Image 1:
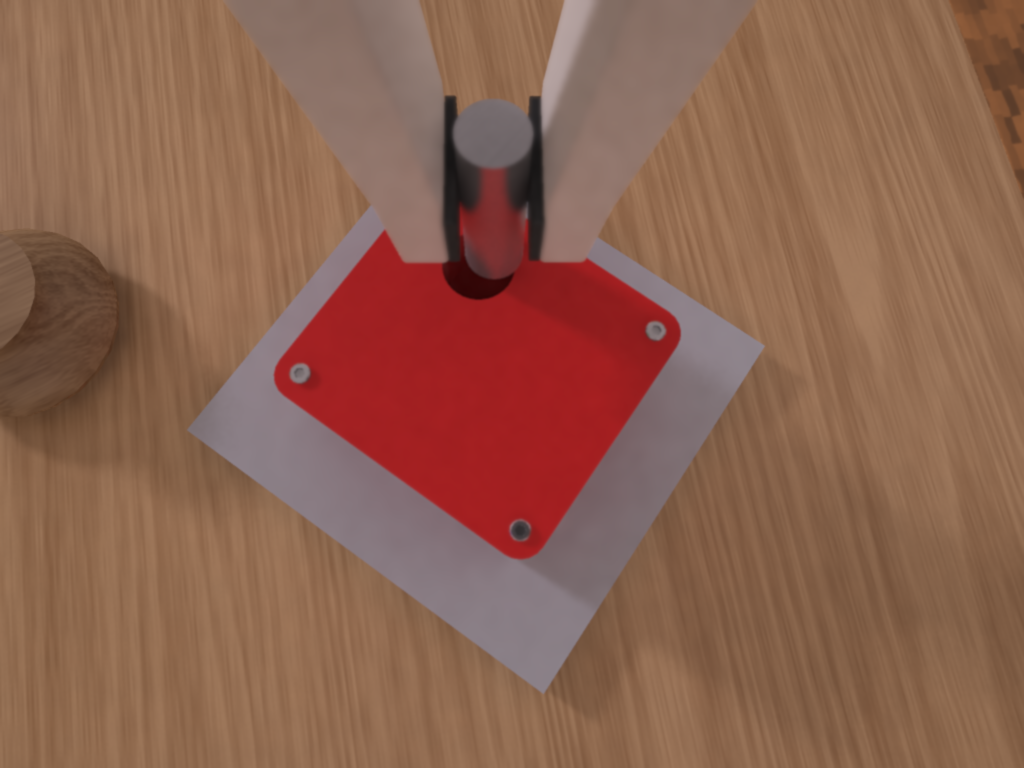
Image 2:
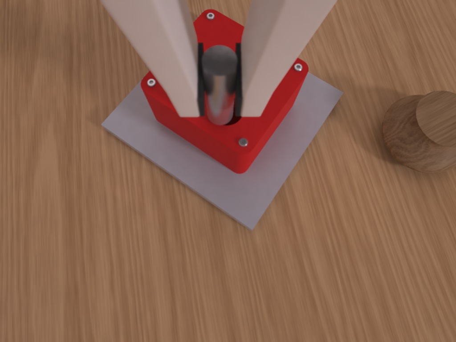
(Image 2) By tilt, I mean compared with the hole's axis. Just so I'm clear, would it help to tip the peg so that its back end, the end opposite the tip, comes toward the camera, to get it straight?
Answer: No
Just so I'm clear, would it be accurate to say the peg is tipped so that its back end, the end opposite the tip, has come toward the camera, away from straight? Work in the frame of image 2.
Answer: Yes
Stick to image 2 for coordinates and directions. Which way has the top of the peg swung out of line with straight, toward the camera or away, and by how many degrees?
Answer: Toward the camera, 2°
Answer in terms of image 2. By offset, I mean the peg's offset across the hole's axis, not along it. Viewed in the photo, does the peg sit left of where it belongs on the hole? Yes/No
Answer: Yes
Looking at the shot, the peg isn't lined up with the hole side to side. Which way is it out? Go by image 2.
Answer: Left
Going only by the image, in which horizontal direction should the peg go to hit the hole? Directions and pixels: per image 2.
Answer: Rightward
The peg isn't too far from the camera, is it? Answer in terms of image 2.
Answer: No, it isn't.
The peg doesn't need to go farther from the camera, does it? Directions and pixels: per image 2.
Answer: Yes, it does.
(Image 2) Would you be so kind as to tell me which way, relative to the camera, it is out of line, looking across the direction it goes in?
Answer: Toward the camera
